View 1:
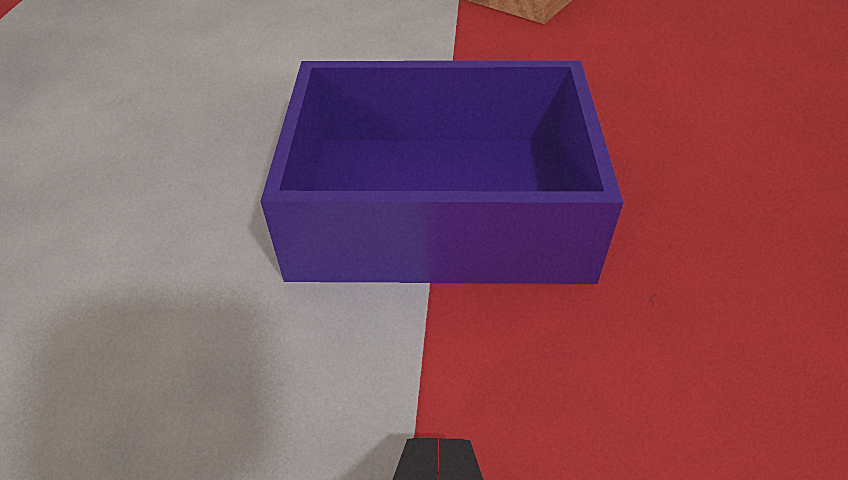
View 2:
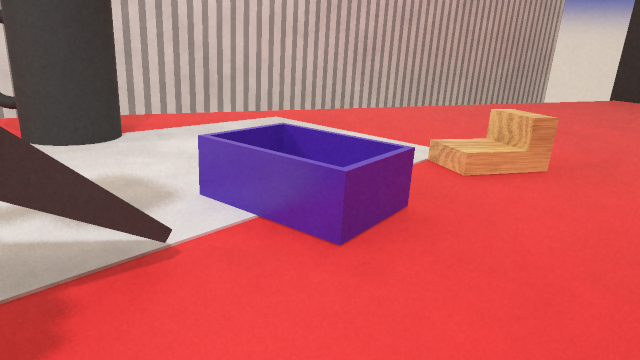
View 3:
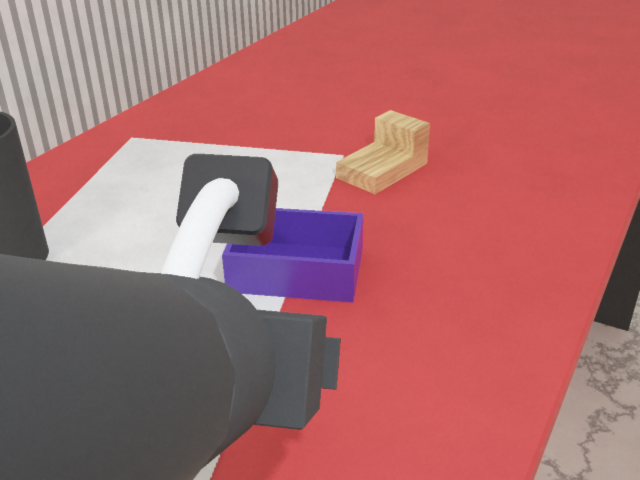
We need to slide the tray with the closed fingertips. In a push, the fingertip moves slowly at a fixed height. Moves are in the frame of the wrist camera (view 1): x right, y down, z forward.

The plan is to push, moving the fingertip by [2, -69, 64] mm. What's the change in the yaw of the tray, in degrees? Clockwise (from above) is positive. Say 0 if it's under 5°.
0

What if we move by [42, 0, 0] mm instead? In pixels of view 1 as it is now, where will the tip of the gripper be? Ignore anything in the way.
[631, 447]
